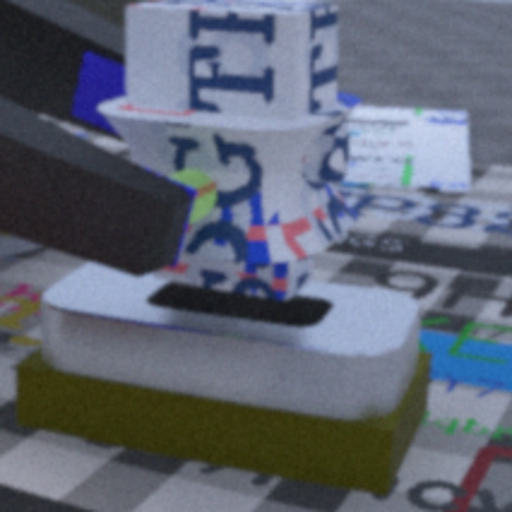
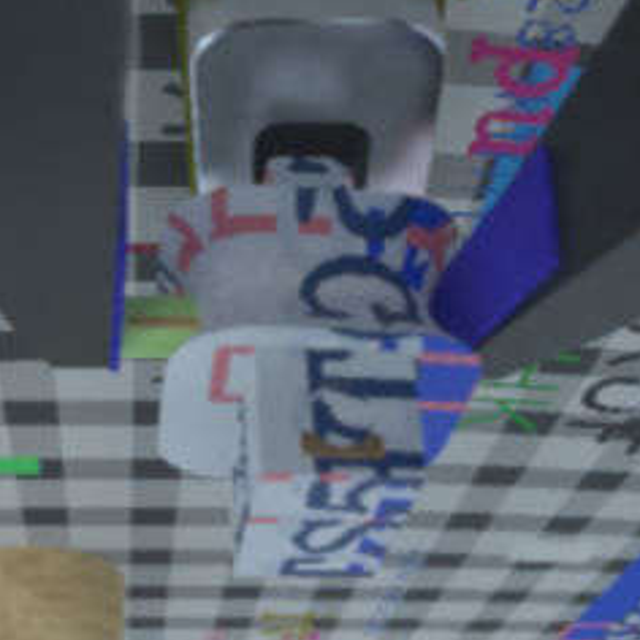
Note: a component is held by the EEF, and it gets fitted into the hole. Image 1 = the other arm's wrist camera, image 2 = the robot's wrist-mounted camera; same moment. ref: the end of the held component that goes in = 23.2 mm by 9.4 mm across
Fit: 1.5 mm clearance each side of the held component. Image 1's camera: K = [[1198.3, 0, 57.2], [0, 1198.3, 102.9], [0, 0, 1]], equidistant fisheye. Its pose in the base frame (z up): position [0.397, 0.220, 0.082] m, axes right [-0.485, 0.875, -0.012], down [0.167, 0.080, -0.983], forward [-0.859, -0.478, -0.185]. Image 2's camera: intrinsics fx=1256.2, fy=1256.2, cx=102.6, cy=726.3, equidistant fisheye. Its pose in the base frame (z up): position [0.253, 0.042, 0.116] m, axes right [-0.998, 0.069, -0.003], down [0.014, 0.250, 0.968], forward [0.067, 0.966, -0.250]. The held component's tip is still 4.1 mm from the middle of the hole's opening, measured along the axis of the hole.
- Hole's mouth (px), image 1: x=239, y=302
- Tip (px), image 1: x=229, y=280
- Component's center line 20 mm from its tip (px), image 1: x=232, y=147
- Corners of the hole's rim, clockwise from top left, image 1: x=143, y=303, x=173, y=279, x=334, y=300, x=312, y=328
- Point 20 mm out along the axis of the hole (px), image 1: x=243, y=172
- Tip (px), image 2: x=296, y=218
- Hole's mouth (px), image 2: x=309, y=196
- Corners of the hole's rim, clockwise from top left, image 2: x=257, y=126, x=368, y=124, x=353, y=258, x=257, y=260
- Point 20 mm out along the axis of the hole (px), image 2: x=322, y=335
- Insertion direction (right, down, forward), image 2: [0.00, -0.97, 0.25]
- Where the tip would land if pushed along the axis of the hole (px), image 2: x=293, y=191
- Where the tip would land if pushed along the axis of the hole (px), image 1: x=229, y=305
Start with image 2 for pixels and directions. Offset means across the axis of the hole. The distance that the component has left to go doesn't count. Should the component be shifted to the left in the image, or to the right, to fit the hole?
It should be shifted to the right.
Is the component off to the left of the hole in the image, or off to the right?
It's off to the left.
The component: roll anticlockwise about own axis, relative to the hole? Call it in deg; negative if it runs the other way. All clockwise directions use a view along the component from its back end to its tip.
-6
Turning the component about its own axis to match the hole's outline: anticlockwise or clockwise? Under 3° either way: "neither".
Anticlockwise
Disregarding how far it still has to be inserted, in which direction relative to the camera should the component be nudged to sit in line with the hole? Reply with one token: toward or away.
away
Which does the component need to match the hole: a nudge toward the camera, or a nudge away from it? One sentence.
It needs a nudge away from the camera.
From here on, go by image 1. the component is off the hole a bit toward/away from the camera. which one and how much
toward, 1.5 mm
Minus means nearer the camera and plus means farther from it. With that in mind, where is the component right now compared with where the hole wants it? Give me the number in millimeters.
-1.5 mm
